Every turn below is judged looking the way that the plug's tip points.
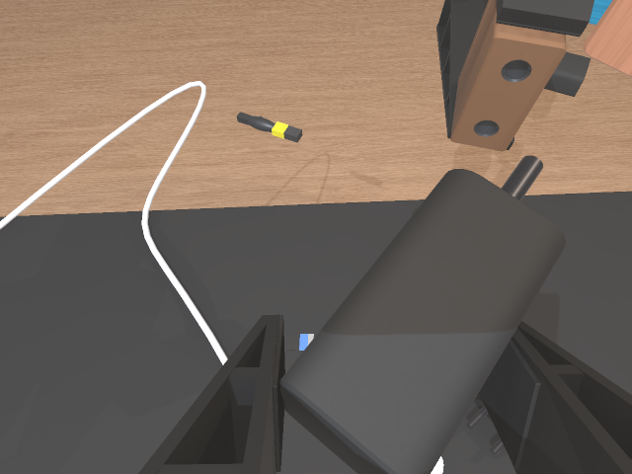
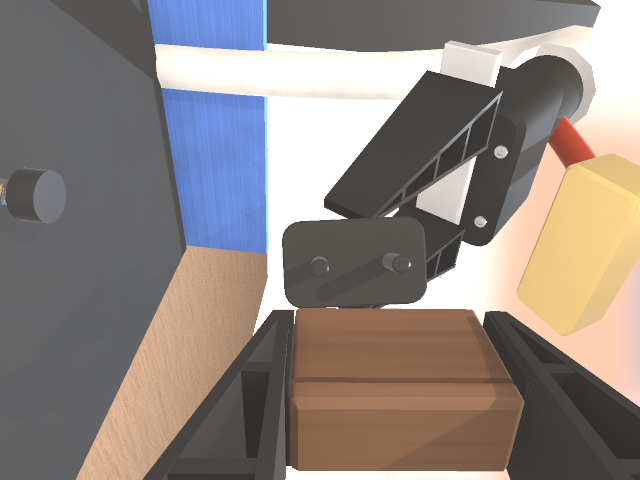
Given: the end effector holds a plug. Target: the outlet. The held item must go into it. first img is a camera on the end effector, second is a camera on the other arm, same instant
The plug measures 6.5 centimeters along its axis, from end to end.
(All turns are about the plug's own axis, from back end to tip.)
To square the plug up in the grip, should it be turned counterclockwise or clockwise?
counterclockwise
